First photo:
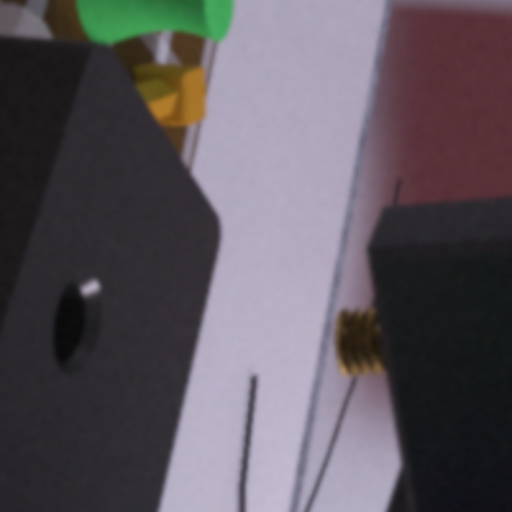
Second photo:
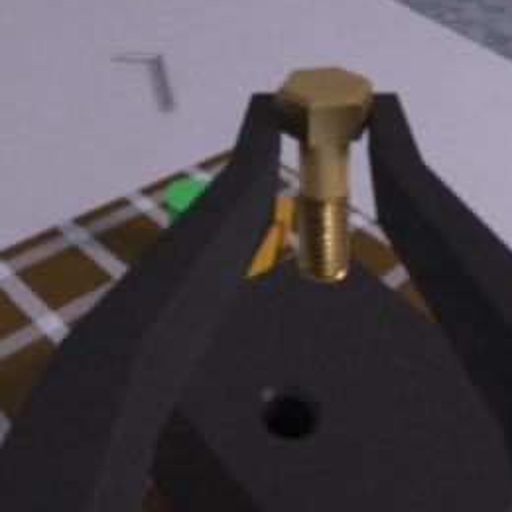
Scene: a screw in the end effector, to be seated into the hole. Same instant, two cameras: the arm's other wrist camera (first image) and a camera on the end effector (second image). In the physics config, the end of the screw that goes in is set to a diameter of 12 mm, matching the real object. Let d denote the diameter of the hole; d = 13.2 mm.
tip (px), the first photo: (342, 342)
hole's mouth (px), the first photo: (78, 323)
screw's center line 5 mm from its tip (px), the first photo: (371, 340)
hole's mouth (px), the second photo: (288, 411)
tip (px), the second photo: (323, 267)
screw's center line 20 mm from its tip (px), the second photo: (323, 194)
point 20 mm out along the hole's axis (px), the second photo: (299, 352)
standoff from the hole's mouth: 43.2 mm
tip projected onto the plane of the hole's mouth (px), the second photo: (298, 398)
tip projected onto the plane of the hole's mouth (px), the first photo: (91, 324)
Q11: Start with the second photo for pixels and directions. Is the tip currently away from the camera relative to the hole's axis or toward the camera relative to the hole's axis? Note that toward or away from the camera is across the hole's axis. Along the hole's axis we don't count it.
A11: away
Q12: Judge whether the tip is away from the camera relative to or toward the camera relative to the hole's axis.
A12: away
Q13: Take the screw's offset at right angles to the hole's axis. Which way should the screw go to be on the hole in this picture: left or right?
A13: left
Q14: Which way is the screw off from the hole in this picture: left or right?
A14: right
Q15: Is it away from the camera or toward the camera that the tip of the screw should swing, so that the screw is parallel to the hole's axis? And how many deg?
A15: 1 degree away
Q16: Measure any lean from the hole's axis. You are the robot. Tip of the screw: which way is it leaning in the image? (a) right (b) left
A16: a
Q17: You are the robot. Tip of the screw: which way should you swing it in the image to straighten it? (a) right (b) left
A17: b
